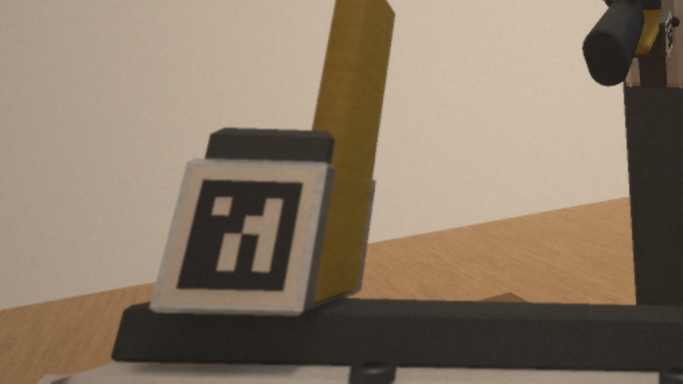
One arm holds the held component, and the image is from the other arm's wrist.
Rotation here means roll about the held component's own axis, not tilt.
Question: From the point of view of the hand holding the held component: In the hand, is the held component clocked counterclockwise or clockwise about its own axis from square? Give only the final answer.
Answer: Clockwise
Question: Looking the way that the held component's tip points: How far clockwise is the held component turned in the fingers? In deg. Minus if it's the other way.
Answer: 13
